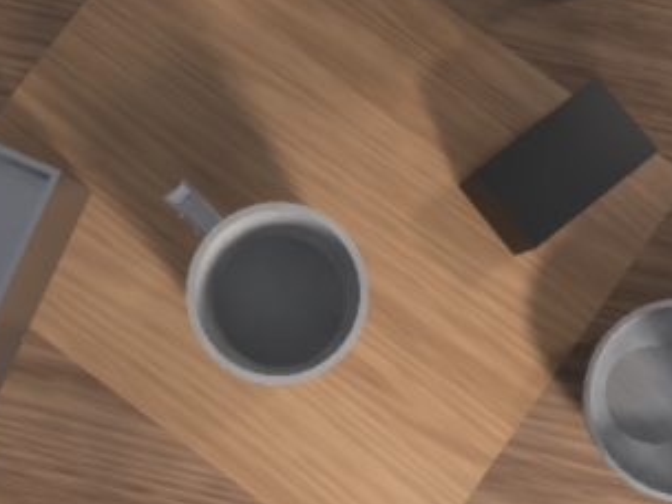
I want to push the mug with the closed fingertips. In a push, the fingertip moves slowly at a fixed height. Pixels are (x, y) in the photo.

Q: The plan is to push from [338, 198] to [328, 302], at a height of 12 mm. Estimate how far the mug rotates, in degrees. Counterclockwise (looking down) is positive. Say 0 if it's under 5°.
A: -33
